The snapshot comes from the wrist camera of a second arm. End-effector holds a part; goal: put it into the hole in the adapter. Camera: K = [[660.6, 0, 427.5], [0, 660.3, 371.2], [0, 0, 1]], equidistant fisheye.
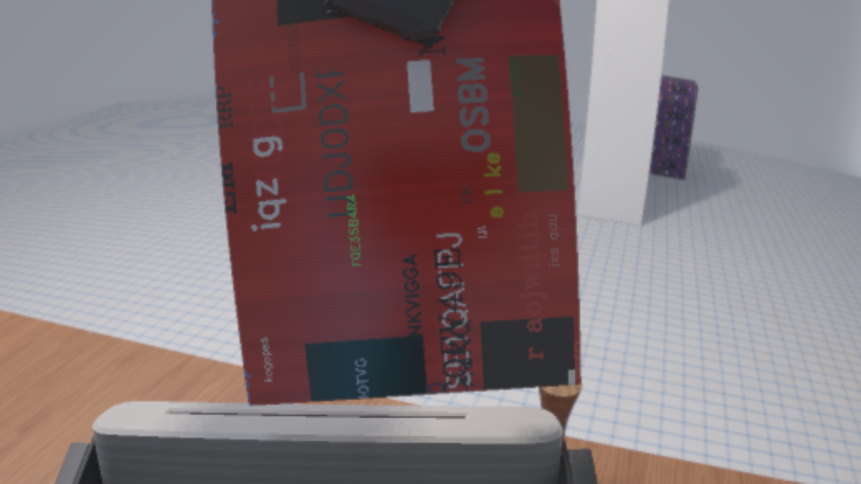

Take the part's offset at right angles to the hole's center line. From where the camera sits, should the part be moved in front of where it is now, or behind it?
behind
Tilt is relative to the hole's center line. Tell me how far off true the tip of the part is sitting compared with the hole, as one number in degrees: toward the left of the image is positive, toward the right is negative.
-4°
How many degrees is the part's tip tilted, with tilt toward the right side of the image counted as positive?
4°
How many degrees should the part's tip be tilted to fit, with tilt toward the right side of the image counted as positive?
-4°
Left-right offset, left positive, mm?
-17.2 mm
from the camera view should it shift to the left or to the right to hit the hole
to the left
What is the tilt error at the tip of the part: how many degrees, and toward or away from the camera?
4° toward the camera
